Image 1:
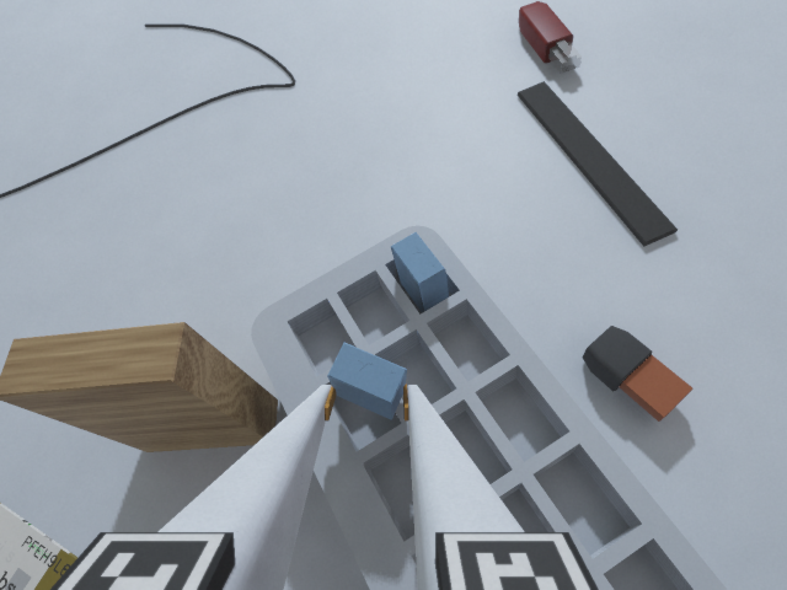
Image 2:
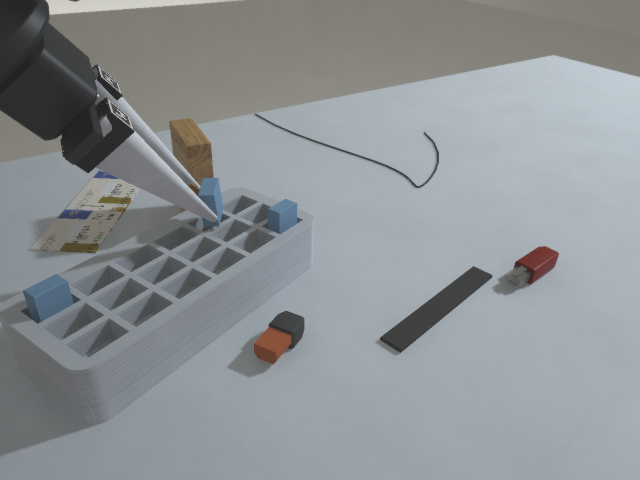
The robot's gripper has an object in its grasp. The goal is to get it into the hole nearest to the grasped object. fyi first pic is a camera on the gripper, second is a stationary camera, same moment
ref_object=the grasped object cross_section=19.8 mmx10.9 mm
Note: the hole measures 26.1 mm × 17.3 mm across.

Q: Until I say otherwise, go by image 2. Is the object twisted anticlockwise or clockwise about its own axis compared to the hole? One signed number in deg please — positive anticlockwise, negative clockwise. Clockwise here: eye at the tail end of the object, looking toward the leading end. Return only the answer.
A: 35.7
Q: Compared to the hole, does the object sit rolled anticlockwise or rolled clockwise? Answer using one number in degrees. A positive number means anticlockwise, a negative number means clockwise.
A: 35.7
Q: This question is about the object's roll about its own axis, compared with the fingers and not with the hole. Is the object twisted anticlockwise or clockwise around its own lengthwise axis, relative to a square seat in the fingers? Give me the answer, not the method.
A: clockwise
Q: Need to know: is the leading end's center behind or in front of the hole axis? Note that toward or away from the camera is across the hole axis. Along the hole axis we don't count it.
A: in front
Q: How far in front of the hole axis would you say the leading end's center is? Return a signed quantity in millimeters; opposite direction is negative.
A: 3.8
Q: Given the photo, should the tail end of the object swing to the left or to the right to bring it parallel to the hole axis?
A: right
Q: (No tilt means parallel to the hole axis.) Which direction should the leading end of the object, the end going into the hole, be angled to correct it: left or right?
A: left
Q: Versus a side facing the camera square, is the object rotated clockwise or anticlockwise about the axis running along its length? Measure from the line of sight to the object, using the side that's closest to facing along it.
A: clockwise
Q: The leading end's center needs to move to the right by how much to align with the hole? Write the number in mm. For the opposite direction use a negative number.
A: -3.3
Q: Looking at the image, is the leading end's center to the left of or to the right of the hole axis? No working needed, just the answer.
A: right
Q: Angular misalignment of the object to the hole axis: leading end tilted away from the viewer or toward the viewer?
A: away
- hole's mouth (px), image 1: (360, 404)
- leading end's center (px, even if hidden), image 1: (371, 392)
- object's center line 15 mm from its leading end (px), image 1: (369, 382)
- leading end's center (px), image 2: (213, 217)
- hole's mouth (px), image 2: (209, 220)
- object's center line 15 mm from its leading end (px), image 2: (210, 201)
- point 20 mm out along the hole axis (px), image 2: (206, 195)
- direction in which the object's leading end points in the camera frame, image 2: [0.00, 0.73, 0.68]
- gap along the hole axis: 4.1 mm
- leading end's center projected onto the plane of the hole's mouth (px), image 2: (214, 222)
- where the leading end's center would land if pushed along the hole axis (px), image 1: (373, 396)
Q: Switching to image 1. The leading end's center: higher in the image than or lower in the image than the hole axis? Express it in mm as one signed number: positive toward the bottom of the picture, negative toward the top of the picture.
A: -2.5
